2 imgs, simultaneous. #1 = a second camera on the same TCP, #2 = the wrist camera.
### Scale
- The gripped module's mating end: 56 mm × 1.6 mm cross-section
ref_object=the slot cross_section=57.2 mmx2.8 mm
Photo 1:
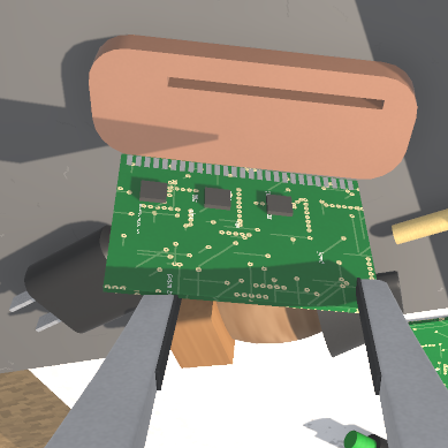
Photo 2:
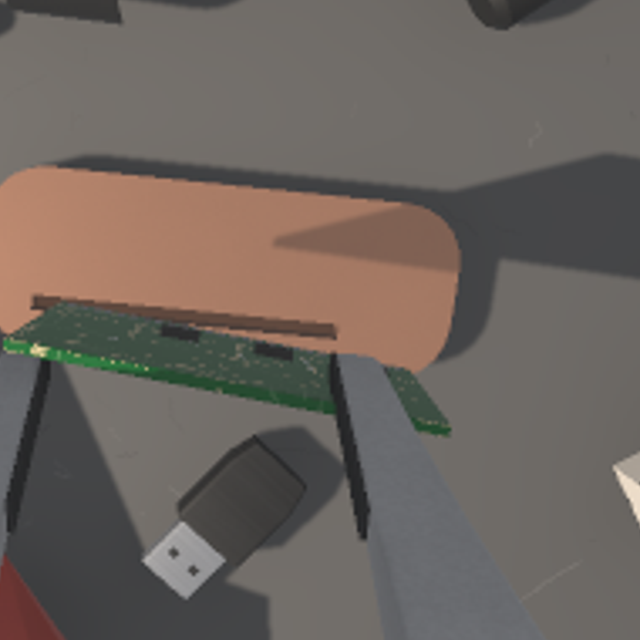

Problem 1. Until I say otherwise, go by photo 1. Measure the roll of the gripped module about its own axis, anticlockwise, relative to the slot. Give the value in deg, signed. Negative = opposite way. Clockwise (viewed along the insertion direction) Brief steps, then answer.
Across its leading end, its midline runs from (124, 156) to (353, 182)
Matched to the slot, that would run from (125, 164) to (355, 174)
So it's rolled about 5° clockwise
=> -5
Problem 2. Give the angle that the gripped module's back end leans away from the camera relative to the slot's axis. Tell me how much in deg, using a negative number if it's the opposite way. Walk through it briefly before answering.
If it were straight, the gripped module would be seen about 37° from end-on
It's seen about 38° from end-on
Its back end leans 38 - 37 = 1° further from the camera, so its leading end points nearer to the camera
=> 1
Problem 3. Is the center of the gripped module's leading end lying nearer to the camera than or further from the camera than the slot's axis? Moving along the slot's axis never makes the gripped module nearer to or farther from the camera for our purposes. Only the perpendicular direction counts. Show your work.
Leading end at (242, 169), slot at (276, 93)
Gap along the axis ≈ 31.3 mm
Pushed straight in, it lands at (249, 96)
Its miss has a component of 5.7 px further from the camera
Scale that way ≈ 3.41 px/mm
Offset = 5.7 / 3.41 = 1.7 mm
=> Further
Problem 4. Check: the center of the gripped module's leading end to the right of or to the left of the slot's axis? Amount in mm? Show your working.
Leading end at (242, 169), slot at (276, 93)
Gap along the axis ≈ 31.3 mm
Pushed straight in, it lands at (249, 96)
Its miss has a component of 26.0 px to the left
Scale that way ≈ 3.79 px/mm
Offset = 26.0 / 3.79 = 6.9 mm
=> Left, 6.9 mm
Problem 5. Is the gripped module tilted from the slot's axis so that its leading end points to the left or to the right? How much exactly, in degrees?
Left, 5°
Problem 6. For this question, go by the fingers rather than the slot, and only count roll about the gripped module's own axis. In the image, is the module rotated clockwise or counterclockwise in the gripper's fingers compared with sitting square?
clockwise
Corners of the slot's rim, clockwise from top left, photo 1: (167, 76), (384, 100), (382, 109), (167, 86)
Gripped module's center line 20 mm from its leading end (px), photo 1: (244, 227)
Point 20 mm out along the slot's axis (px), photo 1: (273, 138)
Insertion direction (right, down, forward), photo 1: [0.05, -0.76, 0.64]
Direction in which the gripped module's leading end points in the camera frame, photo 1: [-0.04, -0.78, 0.63]
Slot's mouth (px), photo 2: (185, 317)
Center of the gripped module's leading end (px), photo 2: (233, 339)
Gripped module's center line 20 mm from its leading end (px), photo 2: (230, 360)
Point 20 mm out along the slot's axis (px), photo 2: (188, 334)
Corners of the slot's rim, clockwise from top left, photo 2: (31, 294), (338, 324), (336, 339), (30, 309)
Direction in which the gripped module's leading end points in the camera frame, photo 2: [0.07, -0.23, 0.97]
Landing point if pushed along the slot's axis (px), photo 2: (223, 311)
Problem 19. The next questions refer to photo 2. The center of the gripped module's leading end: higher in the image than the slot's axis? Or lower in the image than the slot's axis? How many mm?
Higher, 1.1 mm
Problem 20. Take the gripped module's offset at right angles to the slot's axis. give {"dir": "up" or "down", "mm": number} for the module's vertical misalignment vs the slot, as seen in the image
{"dir": "up", "mm": 1.1}
